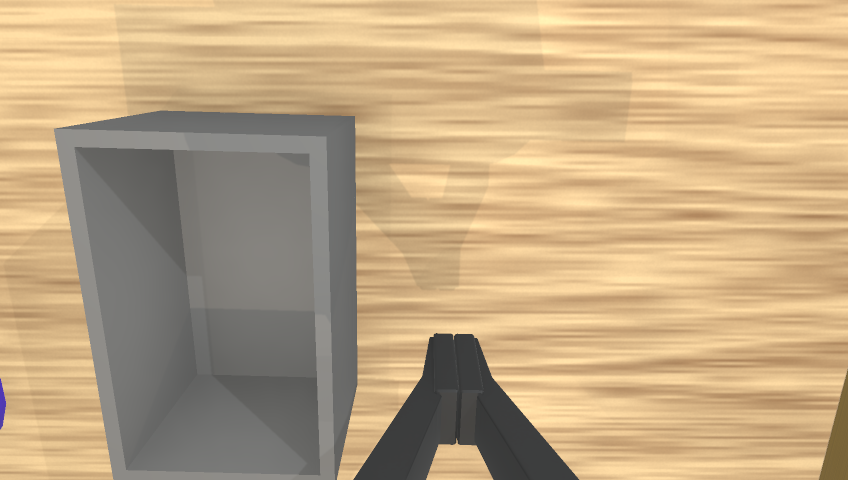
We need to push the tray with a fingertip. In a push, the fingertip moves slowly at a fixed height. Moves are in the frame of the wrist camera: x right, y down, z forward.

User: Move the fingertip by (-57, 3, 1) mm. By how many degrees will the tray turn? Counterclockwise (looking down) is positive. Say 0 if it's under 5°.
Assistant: -26
